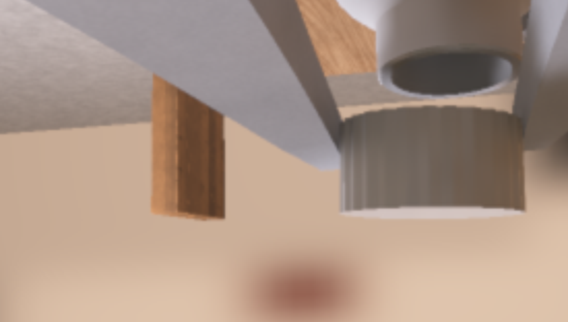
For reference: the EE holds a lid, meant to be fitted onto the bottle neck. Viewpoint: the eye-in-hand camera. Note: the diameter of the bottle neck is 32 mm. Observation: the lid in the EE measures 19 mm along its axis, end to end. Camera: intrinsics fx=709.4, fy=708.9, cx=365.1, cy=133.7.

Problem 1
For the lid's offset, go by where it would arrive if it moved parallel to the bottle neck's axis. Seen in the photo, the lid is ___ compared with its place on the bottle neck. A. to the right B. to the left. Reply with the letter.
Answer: B
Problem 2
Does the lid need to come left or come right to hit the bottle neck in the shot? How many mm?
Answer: Right, 5 mm
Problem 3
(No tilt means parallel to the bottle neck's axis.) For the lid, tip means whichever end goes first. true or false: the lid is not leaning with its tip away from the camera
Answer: true
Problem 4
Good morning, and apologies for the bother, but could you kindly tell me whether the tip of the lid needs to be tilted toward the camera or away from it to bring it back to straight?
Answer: Away
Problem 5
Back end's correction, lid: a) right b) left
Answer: a
